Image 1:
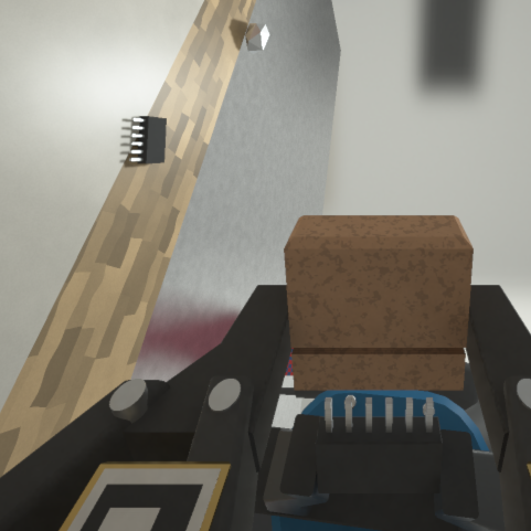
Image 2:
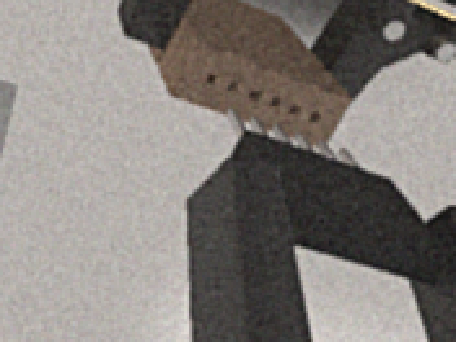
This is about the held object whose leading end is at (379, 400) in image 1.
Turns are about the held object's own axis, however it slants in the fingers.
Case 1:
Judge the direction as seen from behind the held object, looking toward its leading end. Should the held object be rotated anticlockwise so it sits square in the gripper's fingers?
Yes
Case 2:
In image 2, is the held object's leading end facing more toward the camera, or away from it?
Away
